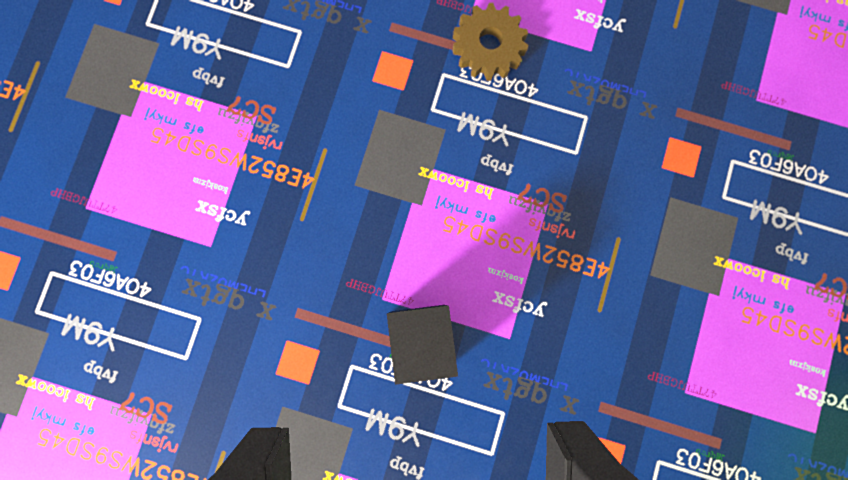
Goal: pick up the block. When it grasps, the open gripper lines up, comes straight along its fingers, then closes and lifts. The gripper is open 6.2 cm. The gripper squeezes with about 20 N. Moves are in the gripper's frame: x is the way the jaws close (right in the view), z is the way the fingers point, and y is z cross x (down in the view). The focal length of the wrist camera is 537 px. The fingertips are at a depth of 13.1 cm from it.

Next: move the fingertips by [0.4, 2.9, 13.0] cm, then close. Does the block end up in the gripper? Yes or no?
Yes
